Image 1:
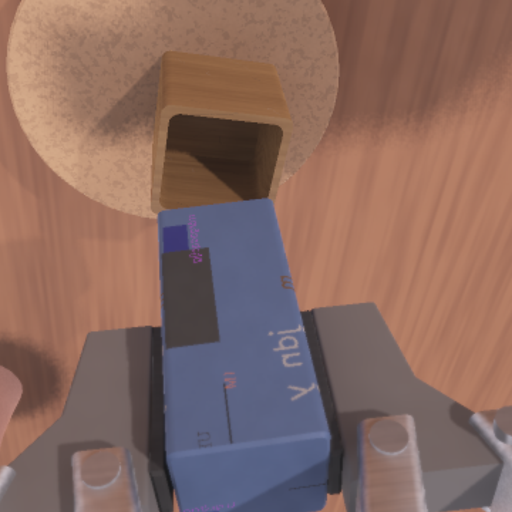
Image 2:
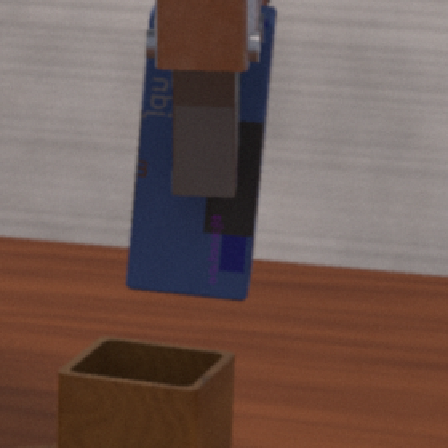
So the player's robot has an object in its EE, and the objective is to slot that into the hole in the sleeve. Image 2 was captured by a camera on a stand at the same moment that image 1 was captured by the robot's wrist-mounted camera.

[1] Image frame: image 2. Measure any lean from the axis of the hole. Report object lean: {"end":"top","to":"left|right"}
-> {"end":"top","to":"right"}

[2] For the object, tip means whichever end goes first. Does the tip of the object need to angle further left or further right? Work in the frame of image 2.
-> Further right

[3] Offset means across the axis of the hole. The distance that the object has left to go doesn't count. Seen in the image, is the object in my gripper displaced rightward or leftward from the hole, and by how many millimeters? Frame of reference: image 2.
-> Rightward, 6.3 mm

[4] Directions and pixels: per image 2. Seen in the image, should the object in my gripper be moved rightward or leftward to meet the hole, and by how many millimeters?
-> Leftward, 6.3 mm

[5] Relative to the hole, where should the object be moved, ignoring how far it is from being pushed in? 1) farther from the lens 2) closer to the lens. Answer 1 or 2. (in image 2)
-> 1

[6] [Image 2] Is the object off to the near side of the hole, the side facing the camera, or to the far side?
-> near
